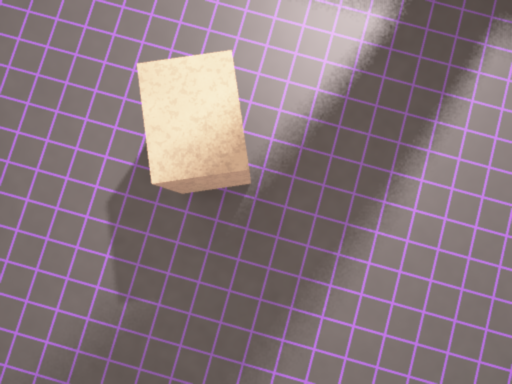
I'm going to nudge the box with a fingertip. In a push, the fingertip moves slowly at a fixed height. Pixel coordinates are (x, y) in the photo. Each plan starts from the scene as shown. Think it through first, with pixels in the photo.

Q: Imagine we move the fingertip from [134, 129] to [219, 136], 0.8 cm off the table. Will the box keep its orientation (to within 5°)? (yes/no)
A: Center of mass: [203, 133]
Looking along the push, its line passes 0.6 cm left of the center of mass.
Pushing on the left turns it clockwise.
Answer: no

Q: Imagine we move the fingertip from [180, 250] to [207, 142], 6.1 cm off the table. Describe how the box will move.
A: Center of mass: [203, 133]
Looking along the push, its line passes 0.9 cm right of the center of mass.
Pushing on the right turns it counterclockwise.
Answer: It slides, and turns counterclockwise by about 15° (seen from above).

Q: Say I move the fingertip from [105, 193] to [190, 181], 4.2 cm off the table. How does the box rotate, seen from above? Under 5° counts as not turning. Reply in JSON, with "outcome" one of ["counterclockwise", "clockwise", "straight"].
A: Center of mass: [203, 133]
Looking along the push, its line passes 3.4 cm right of the center of mass.
Pushing on the right turns it counterclockwise.
Answer: {"outcome": "counterclockwise"}
